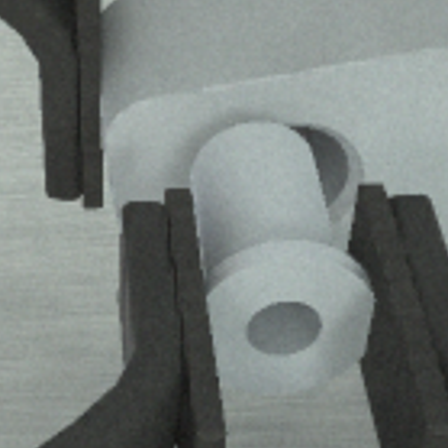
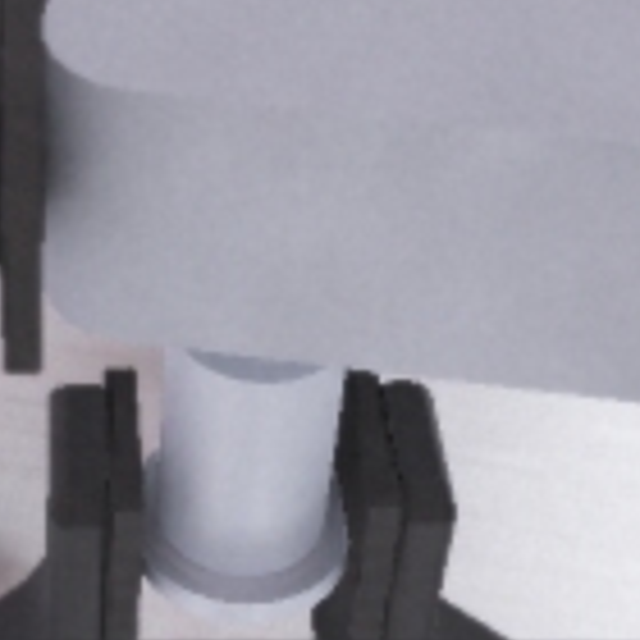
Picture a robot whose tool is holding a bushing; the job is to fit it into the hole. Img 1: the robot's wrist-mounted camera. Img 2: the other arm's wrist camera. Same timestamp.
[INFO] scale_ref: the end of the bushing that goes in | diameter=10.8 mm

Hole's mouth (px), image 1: (290, 183)
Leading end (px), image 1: (252, 172)
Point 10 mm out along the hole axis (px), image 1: (306, 255)
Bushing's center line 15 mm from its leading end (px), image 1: (275, 287)
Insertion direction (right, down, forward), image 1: [-0.02, -0.70, 0.71]
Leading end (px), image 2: (259, 315)
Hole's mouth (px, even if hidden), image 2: (327, 224)
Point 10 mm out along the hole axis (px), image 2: (313, 341)
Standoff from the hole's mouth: 4 mm
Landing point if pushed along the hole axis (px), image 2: (263, 272)
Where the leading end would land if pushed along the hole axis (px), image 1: (247, 148)
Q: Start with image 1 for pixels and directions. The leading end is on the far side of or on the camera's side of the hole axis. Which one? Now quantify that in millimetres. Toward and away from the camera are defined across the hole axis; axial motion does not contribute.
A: Camera's side, 5 mm
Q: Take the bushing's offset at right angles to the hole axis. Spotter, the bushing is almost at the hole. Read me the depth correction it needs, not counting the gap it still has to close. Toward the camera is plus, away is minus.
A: -5 mm
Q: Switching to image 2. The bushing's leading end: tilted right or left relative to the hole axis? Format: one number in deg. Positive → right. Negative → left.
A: 0
